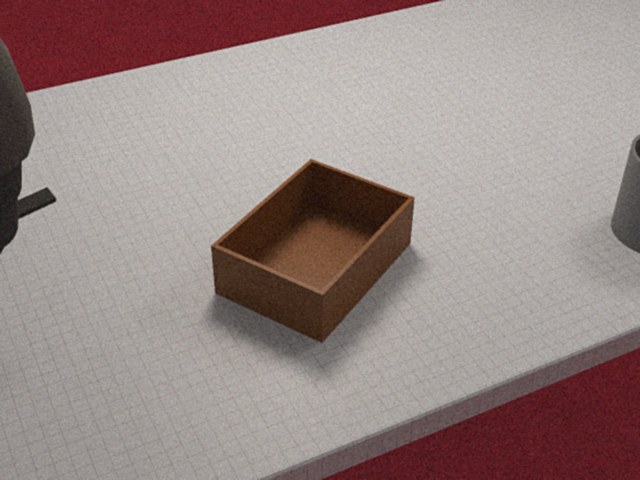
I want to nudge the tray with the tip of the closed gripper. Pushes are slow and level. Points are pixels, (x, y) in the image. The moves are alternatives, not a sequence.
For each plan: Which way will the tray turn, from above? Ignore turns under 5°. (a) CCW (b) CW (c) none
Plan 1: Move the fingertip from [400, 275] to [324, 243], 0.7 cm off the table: a
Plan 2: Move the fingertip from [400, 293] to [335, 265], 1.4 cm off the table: c
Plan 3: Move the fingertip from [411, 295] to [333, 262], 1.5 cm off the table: c
